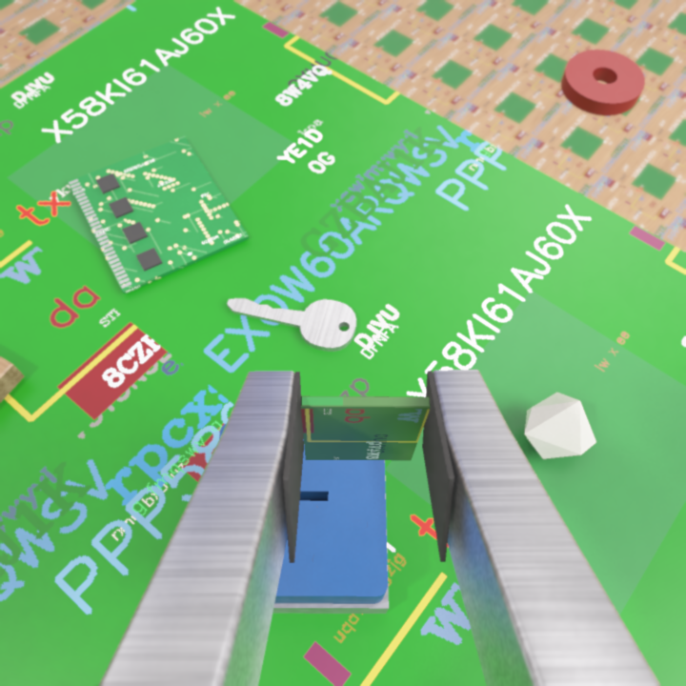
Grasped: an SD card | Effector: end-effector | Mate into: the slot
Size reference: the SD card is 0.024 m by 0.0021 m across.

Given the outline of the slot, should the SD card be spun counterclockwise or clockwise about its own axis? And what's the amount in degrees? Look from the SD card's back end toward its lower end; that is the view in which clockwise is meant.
0°

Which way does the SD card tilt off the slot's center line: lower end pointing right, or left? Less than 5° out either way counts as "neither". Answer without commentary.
neither

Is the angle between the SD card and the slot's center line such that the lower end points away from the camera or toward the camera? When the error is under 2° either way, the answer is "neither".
neither

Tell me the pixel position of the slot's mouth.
[282, 495]

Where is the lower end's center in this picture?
[358, 456]

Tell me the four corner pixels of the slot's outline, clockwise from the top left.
[237, 490], [328, 491], [328, 501], [236, 500]

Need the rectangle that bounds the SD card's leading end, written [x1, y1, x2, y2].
[305, 451, 410, 460]

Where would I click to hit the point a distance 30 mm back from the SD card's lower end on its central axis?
[365, 405]

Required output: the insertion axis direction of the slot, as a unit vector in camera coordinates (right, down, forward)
[-0.01, 0.47, 0.88]

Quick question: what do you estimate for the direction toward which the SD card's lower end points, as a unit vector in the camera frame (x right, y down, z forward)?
[-0.02, 0.46, 0.89]

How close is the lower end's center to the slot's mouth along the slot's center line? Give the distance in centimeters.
3.06 cm

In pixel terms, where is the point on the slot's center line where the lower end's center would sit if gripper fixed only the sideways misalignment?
[272, 458]

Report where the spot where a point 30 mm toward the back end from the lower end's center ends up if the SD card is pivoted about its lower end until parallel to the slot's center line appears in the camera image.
[362, 403]

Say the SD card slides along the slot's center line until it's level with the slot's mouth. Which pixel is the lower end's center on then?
[355, 494]
